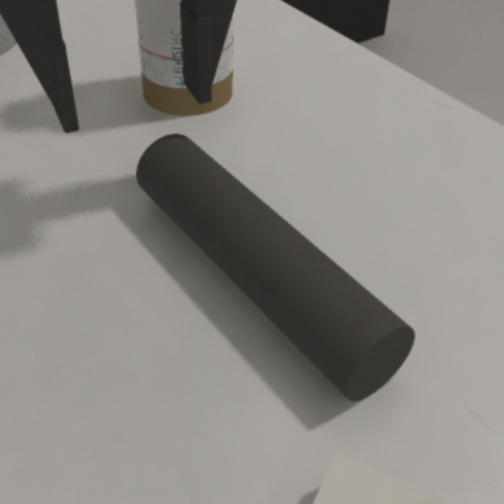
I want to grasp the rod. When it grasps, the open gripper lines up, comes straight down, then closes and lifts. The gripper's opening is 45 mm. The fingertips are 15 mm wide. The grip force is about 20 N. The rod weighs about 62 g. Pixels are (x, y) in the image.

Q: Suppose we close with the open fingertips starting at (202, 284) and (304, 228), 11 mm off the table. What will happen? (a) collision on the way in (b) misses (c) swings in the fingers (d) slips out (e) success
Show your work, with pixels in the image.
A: Way in: clear.
The fingers overlap it by 17 mm from their tips.
Width at the pads: 27 mm
Once gripped, the pads press on it head-on.
Weight: about 62 g
Center of mass: (256, 248), 1 mm horizontally from the middle of where it's gripped
The pads can hold that.
Answer: e
